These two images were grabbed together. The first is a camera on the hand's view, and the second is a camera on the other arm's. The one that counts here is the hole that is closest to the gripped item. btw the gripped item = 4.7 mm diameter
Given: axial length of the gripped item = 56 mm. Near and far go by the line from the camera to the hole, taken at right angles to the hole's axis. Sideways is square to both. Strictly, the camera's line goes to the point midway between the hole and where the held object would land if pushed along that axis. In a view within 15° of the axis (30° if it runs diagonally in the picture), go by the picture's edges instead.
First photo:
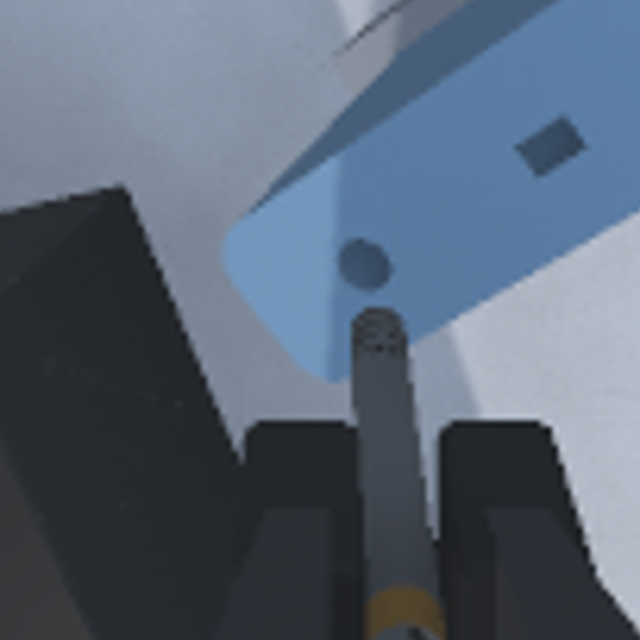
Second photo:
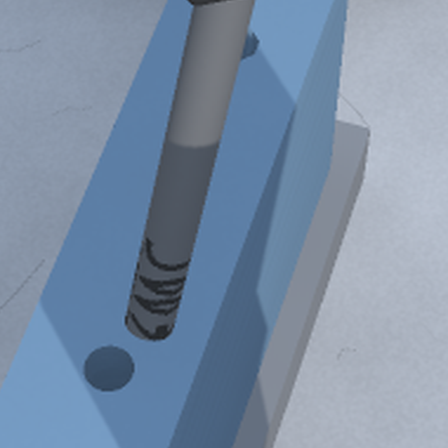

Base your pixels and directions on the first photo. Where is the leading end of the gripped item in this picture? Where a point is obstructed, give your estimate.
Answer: (377, 332)

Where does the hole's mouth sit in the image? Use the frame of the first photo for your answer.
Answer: (364, 265)

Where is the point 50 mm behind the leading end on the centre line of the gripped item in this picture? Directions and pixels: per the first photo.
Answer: (401, 614)

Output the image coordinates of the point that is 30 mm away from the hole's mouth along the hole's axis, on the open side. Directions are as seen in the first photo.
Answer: (230, 438)

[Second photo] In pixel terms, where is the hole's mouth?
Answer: (109, 368)

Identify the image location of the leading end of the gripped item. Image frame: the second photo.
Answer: (149, 323)

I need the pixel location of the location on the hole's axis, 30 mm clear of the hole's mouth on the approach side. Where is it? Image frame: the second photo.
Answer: (83, 212)

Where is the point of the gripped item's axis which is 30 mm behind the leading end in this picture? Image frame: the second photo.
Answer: (210, 62)

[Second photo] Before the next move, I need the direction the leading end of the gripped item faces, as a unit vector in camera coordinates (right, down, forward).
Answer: [-0.18, 0.72, 0.67]

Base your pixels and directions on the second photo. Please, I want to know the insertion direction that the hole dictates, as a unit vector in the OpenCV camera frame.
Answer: [0.02, 0.45, 0.89]

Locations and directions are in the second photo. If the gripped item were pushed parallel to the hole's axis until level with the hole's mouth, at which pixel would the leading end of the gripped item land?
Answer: (153, 361)

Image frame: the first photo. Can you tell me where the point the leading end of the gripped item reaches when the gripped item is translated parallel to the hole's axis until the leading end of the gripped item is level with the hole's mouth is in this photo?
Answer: (408, 289)

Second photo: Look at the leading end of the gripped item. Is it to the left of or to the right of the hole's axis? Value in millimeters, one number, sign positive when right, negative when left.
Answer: 4.5

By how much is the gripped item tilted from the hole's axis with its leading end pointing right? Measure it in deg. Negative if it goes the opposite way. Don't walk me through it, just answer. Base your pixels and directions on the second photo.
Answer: -14.5

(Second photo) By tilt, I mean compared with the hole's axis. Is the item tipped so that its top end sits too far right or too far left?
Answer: right

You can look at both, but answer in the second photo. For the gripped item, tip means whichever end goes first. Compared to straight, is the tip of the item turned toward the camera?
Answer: Yes
